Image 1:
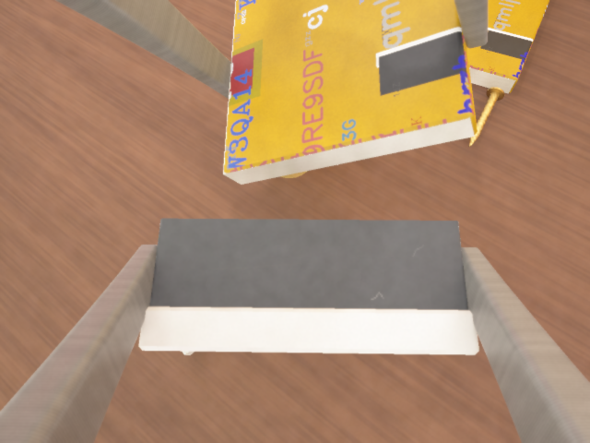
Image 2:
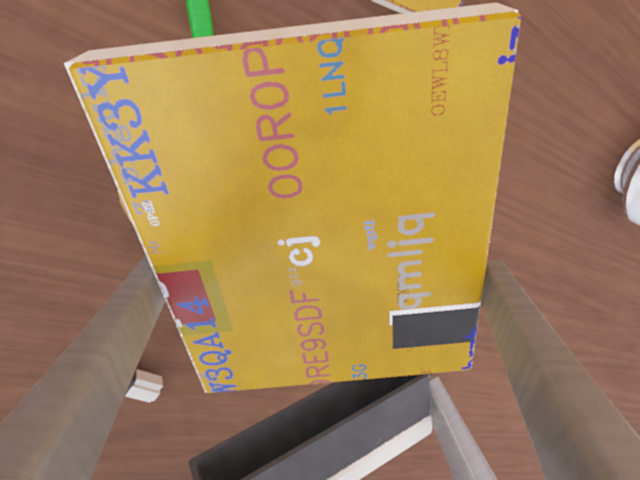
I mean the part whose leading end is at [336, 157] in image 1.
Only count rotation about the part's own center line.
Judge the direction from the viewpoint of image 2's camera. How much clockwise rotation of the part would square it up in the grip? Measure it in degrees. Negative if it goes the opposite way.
2
